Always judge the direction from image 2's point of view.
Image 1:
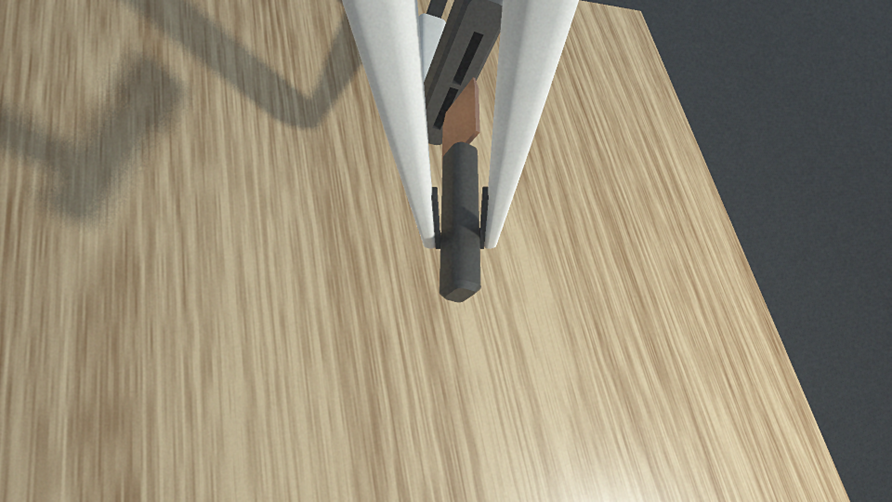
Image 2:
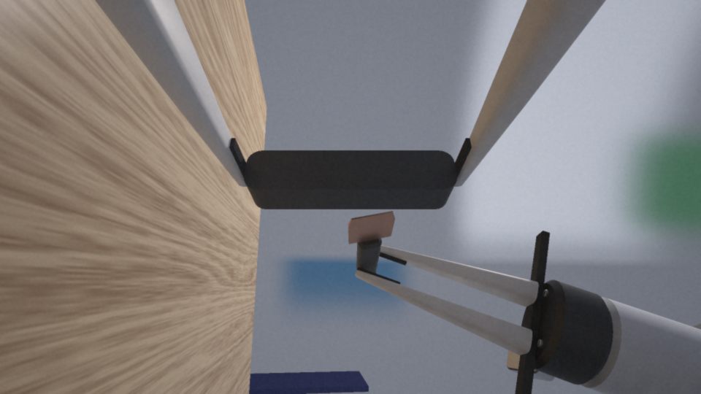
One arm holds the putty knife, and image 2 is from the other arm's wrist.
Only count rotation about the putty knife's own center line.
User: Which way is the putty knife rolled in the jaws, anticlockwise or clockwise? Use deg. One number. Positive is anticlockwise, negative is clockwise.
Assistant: +32

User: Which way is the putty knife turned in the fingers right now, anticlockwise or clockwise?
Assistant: Anticlockwise
